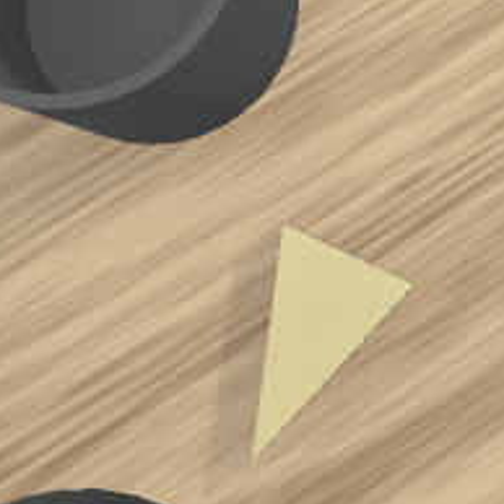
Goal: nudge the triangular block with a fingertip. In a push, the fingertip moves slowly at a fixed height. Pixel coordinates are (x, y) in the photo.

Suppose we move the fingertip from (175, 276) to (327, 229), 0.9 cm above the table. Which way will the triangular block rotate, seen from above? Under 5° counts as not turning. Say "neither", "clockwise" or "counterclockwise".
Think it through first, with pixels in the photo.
In the photo, it goes mostly right.
The center of mass is at (319, 321).
The push's line passes above the center of mass.
Pushing right, above the center of mass, turns it clockwise.
Answer: clockwise
